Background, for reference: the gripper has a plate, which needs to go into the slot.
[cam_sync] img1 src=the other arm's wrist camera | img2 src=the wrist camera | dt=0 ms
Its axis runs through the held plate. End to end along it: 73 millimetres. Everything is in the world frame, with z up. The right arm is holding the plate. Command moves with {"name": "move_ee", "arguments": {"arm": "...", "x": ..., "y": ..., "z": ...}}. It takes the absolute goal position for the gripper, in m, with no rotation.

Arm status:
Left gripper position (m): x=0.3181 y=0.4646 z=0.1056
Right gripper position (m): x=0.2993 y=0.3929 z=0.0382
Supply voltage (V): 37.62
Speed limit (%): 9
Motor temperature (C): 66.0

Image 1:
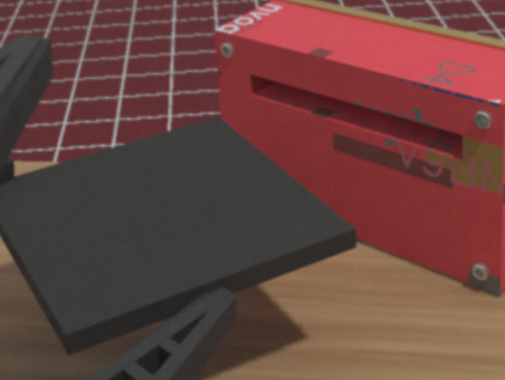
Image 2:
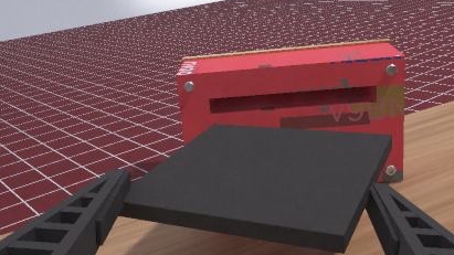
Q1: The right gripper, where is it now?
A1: x=0.2993 y=0.3929 z=0.0382
